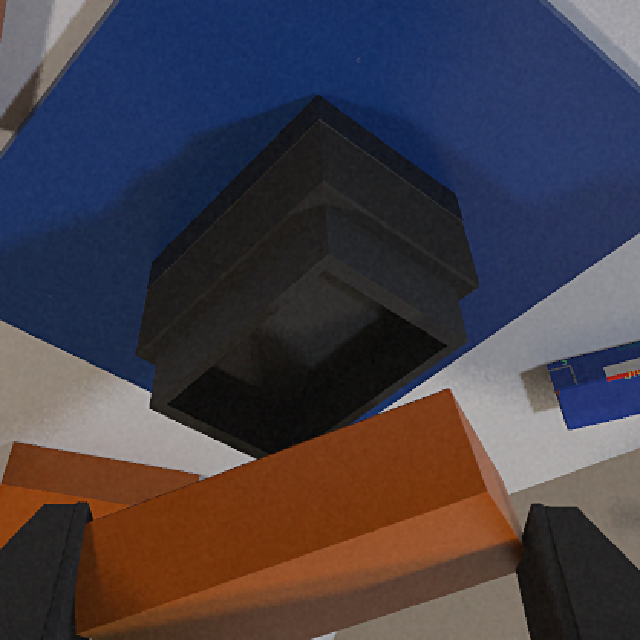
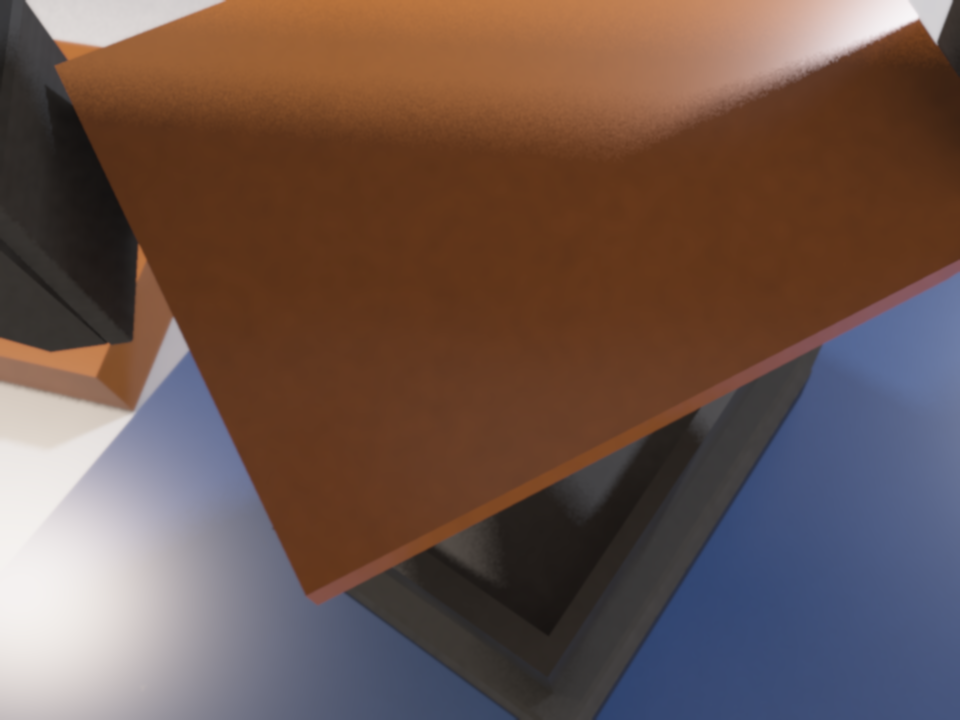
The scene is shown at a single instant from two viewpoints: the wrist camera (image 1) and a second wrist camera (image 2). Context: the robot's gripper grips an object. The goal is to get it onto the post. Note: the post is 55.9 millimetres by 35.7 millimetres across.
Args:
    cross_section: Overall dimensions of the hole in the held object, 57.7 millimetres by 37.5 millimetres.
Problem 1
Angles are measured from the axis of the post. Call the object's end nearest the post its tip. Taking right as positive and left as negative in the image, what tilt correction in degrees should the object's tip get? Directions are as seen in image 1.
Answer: 11°

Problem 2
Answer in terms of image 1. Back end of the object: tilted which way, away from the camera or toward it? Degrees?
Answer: Away from the camera, 10°

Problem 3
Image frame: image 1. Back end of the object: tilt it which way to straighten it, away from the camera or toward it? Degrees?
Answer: Toward the camera, 10°

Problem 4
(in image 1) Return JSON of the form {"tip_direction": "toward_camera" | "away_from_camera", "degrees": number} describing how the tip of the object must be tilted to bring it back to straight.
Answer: {"tip_direction": "away_from_camera", "degrees": 10}

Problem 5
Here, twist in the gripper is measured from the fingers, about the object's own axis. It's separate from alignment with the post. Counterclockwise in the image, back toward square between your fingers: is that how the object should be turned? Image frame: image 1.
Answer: No

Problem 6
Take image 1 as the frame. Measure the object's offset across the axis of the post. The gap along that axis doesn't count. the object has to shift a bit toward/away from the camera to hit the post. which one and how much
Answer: away, 2.3 mm

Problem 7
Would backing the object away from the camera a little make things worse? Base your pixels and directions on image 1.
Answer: No

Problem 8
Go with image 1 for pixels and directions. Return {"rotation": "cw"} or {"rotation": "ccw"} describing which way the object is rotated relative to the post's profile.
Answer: {"rotation": "cw"}
